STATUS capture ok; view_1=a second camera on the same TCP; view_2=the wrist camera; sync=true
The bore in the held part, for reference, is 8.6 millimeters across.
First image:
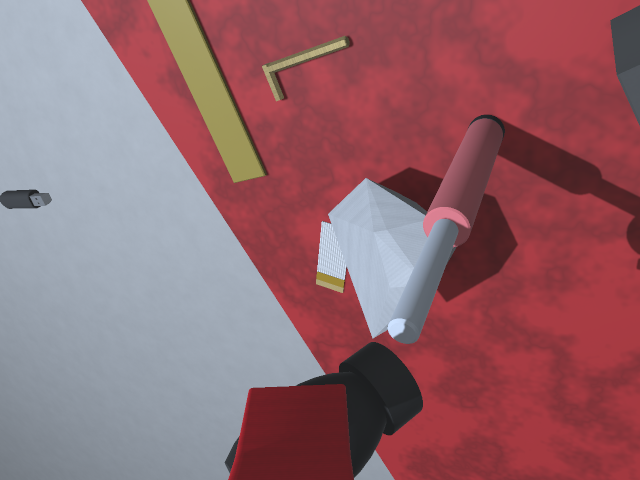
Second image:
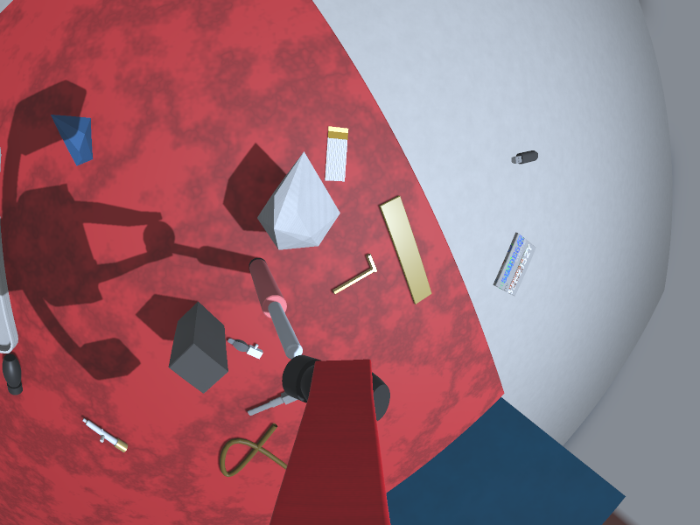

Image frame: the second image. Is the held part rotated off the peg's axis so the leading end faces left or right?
left
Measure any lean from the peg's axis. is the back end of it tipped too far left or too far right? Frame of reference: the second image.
right
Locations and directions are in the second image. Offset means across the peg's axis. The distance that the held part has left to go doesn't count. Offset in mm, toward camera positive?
-1.0 mm
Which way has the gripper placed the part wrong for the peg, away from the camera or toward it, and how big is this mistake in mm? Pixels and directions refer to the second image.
Away from the camera, 1.0 mm.
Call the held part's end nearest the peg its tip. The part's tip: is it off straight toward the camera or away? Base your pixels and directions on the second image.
Away, by 2°.
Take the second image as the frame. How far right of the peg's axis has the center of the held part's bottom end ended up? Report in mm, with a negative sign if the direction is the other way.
-2.6
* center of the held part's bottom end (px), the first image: (394, 376)
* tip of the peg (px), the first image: (402, 333)
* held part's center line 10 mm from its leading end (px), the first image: (359, 402)
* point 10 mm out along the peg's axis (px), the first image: (390, 361)
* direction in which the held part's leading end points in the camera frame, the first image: [0.80, -0.46, 0.39]
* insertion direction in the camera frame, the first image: [0.40, -0.51, 0.76]
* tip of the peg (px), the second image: (294, 352)
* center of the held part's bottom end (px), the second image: (298, 376)
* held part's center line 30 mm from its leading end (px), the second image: (356, 396)
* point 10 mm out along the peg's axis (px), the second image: (299, 364)
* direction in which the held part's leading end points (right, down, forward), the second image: [-0.79, -0.03, 0.62]
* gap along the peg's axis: 15.6 mm
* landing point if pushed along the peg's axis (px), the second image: (289, 356)
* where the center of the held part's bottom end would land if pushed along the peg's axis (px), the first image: (412, 331)
